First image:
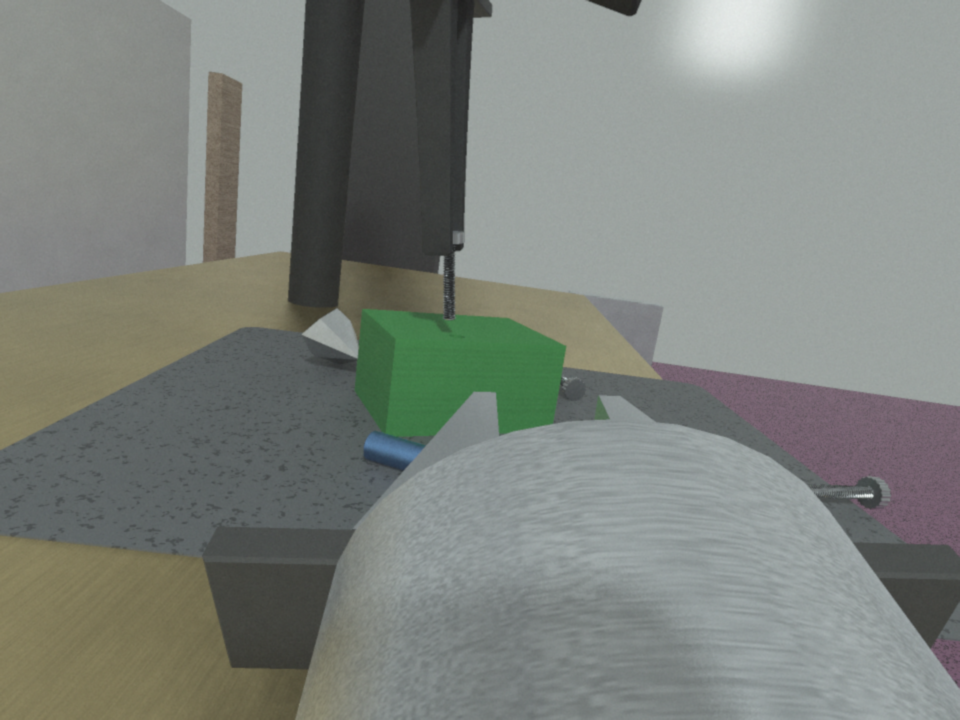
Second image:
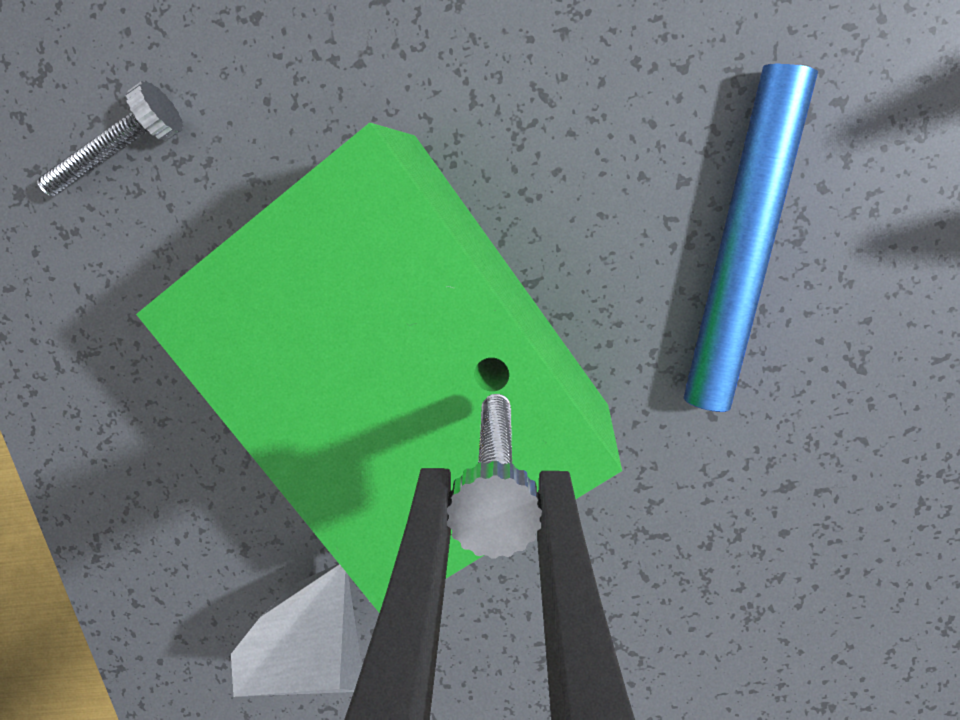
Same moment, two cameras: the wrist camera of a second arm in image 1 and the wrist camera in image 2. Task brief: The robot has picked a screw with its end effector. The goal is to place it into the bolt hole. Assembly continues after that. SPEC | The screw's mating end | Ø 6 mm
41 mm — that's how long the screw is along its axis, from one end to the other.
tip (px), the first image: [449, 319]
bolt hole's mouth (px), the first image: [457, 336]
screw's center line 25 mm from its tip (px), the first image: [449, 266]
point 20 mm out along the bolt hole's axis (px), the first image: [462, 295]
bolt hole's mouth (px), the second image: [491, 374]
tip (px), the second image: [496, 406]
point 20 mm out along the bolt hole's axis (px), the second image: [481, 403]
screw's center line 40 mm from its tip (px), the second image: [494, 515]
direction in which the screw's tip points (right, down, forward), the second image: [0.03, -0.35, 0.94]
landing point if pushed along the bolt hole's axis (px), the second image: [499, 395]
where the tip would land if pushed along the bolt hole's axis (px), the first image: [447, 335]
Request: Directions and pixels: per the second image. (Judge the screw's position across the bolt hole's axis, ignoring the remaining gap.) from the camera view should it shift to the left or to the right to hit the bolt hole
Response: to the left
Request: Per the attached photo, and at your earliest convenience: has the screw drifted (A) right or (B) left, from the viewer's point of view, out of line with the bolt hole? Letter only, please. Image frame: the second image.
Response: A
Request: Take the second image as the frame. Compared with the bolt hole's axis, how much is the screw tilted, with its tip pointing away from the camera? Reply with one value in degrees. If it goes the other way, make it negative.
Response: -5
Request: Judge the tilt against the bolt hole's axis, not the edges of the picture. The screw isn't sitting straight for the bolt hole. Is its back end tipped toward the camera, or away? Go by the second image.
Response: Away
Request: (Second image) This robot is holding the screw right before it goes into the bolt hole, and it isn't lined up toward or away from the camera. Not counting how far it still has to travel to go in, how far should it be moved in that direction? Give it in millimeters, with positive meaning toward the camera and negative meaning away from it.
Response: +3.9 mm
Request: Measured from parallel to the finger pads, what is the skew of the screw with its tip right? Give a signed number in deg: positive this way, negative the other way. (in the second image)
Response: 0
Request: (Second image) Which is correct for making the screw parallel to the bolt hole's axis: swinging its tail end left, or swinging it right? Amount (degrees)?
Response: left, 6°
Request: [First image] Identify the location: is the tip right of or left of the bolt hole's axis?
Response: left
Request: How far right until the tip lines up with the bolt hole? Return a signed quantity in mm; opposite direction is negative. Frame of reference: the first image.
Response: 4.8
